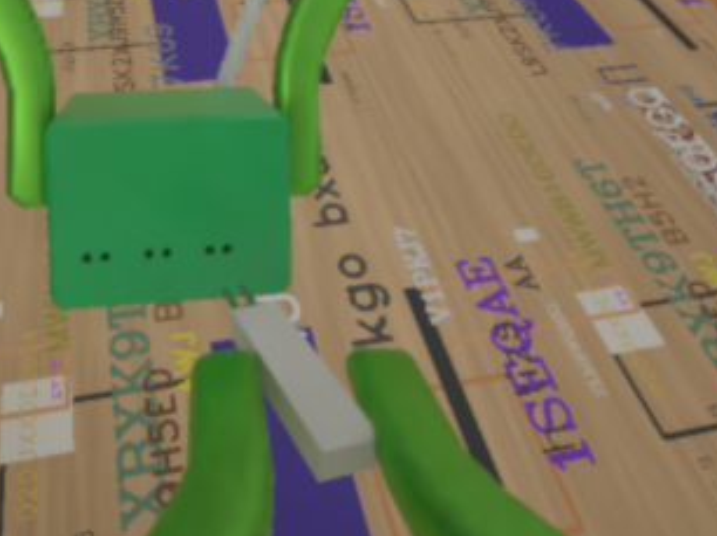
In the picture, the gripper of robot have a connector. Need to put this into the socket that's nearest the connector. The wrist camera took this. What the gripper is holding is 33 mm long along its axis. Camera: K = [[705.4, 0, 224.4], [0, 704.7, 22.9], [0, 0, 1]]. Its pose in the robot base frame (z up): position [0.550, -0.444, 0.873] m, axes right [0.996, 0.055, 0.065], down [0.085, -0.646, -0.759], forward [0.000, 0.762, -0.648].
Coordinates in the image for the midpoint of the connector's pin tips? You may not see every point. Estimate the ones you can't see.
[233, 288]

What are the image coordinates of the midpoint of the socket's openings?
[218, 249]

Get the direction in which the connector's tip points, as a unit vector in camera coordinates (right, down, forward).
[-0.32, -0.13, 0.94]

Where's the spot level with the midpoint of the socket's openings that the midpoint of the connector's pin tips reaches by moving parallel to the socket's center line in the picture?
[226, 266]

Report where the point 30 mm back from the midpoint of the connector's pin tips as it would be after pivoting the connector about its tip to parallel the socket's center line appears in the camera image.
[274, 424]

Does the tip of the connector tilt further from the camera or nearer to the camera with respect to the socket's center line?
nearer

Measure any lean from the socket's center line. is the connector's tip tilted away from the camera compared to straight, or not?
no

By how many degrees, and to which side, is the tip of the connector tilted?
10° to the left

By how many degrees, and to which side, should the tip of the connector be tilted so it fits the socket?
10° to the right

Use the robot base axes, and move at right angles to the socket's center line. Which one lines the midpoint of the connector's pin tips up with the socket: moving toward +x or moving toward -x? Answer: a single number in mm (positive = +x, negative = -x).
-1.4

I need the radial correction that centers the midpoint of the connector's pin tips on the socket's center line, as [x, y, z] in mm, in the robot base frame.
[-1.4, 1.4, 2.0]

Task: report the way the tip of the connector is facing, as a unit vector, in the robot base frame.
[-0.33, 0.78, -0.53]

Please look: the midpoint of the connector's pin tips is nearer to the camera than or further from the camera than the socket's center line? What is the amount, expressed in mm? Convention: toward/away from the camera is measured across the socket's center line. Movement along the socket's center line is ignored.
further, 2.8 mm

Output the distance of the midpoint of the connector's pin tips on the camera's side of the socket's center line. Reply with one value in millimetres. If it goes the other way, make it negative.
-2.8
